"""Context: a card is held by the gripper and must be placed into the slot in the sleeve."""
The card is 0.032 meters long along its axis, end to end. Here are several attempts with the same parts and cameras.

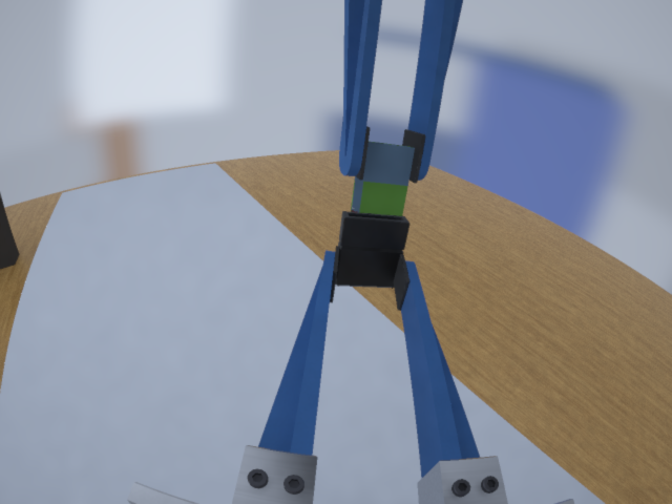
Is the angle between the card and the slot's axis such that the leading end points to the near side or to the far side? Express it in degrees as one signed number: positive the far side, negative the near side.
0
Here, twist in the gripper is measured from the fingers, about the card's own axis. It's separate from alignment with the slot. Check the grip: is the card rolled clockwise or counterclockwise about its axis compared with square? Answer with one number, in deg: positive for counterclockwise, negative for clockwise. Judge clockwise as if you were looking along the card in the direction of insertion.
-11
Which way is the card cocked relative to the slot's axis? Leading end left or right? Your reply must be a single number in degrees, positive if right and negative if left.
0

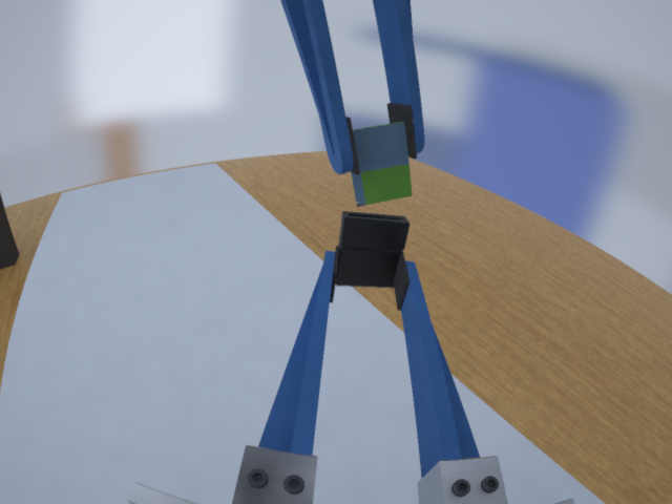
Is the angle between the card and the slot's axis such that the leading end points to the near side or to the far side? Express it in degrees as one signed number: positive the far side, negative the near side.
9
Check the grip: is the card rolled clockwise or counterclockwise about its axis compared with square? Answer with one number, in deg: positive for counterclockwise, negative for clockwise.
-15
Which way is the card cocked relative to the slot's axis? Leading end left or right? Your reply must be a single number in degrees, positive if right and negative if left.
15
